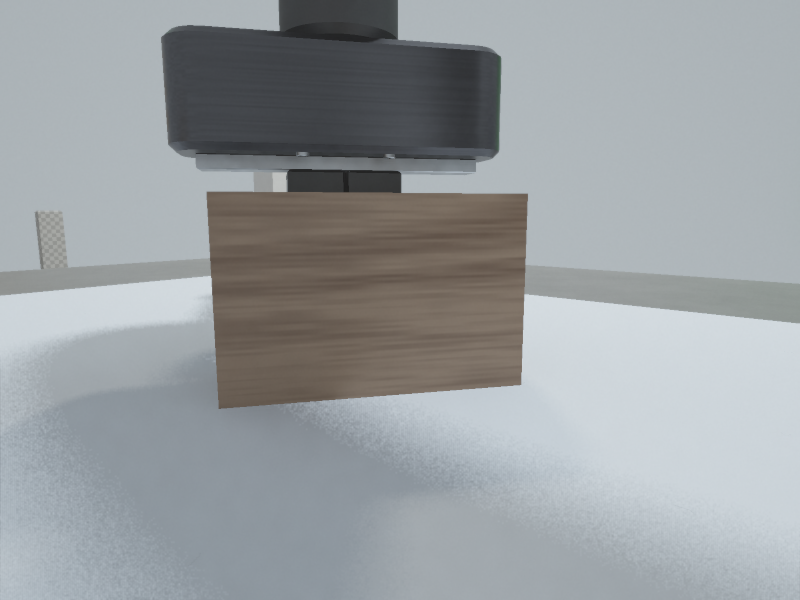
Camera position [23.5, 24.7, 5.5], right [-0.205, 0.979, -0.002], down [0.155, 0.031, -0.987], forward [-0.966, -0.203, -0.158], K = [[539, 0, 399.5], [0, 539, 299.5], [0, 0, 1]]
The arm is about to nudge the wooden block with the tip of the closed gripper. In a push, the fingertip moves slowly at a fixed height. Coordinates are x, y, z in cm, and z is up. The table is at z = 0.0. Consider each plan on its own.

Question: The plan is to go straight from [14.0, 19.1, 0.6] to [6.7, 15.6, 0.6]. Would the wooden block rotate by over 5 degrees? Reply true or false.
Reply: true

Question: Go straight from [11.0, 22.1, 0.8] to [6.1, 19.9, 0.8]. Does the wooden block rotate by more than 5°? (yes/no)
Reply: no

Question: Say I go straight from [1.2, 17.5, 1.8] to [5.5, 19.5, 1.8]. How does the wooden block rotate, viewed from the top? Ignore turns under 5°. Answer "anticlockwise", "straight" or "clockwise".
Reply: straight

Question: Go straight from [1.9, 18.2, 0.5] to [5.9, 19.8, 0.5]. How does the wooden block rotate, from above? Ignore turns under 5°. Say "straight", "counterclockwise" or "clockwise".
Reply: straight

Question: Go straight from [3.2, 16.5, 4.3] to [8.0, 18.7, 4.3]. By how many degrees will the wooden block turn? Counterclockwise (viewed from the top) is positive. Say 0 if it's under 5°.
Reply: 37

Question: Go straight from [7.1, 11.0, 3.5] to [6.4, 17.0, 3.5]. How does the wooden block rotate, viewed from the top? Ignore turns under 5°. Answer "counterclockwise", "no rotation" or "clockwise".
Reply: no rotation

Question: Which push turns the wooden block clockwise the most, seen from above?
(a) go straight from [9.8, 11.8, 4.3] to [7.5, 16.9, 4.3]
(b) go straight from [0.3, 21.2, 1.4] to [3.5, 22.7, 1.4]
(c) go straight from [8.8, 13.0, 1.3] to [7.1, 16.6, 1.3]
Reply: (b)
